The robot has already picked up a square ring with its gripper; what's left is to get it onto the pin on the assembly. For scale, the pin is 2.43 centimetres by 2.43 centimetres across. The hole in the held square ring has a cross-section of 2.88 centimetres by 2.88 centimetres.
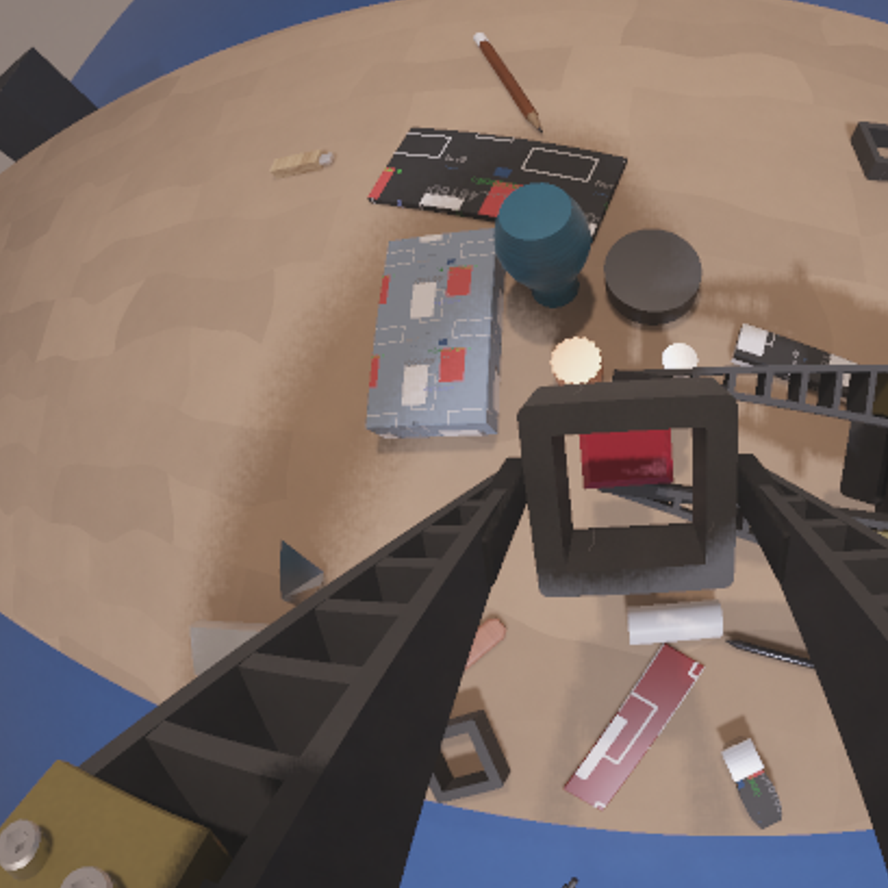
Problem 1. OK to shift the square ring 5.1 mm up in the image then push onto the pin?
Not yet. Tilt the square ring's rear end 12° up in the image, pivoting on its leading end. Then make that move, and slide it straight on.

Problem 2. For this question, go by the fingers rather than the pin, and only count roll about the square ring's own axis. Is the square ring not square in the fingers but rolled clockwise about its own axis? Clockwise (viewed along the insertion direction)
No

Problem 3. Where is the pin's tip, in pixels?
(625, 441)

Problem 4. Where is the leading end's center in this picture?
(630, 468)

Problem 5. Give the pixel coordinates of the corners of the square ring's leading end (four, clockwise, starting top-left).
(532, 386), (717, 376), (717, 543), (551, 552)

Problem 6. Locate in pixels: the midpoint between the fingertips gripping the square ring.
(630, 473)

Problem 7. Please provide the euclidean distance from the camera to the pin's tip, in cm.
14.1 cm

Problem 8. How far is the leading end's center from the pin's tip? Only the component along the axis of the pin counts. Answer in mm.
Can't tell exactly from nearly end-on: about 11 to 26 mm. A look from the side would settle it.

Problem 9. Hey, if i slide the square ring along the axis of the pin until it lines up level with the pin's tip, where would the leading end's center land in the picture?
(627, 460)

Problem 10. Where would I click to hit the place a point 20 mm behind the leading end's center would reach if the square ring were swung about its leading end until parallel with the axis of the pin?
(633, 481)
